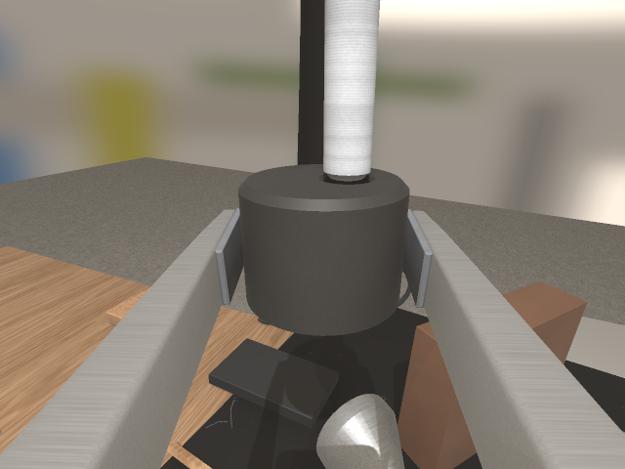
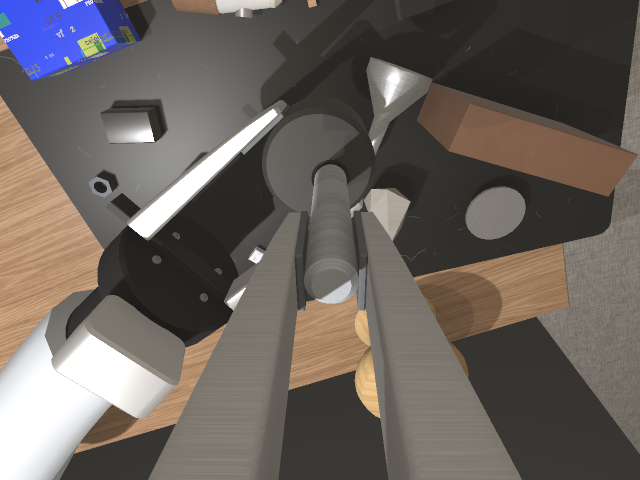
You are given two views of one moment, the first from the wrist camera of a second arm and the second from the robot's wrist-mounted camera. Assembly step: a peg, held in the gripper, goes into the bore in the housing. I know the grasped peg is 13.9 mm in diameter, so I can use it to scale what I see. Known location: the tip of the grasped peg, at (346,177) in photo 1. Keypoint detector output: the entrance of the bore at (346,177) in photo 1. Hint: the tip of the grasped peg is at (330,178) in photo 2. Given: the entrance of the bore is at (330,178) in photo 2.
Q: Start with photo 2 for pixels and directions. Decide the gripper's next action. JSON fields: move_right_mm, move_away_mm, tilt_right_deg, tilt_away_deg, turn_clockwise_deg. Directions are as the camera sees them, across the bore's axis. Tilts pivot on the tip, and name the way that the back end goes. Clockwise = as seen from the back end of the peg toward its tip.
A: {"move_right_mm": 0.0, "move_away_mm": 0.0, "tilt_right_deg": 0, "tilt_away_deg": 0, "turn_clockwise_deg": 0}

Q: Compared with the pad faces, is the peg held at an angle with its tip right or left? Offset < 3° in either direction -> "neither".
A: neither
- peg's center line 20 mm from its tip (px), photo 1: (348,105)
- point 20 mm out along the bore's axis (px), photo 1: (349,106)
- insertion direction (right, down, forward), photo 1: [0.00, 0.93, 0.36]
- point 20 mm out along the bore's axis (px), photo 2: (330,194)
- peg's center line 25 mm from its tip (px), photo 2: (330,199)
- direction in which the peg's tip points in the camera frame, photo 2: [0.02, -0.47, 0.88]
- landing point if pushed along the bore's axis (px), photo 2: (330,178)
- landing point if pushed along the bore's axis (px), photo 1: (346,177)
